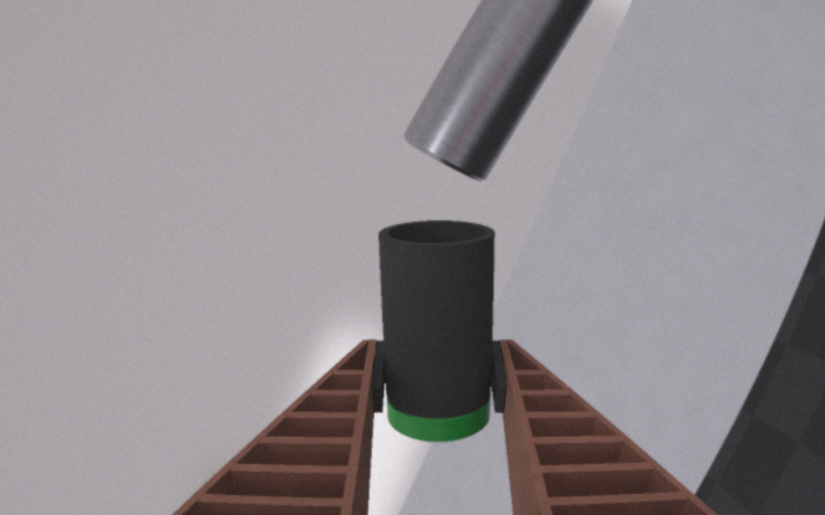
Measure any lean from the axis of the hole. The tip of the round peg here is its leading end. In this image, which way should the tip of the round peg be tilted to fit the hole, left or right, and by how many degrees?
Right, 30 degrees

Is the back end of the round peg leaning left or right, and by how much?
Right, 30°

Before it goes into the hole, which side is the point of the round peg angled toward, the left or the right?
It's angled toward the left.

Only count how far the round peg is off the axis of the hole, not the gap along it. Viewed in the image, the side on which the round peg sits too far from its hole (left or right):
Right

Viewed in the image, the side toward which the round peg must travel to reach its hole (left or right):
Left

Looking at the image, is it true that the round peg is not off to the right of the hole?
No

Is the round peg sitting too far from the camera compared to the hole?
Yes
